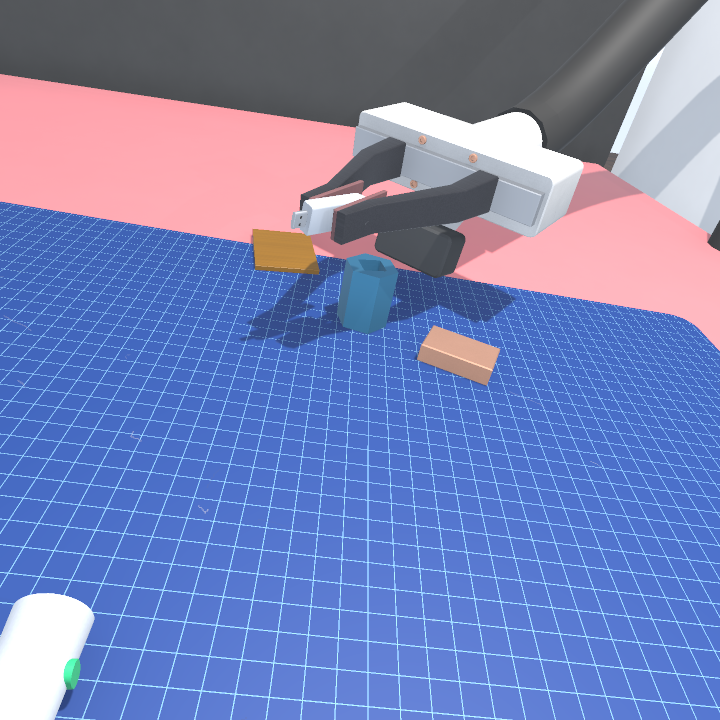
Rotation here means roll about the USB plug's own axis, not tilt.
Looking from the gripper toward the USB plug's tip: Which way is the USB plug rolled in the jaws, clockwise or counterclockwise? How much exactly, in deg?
8 deg counterclockwise
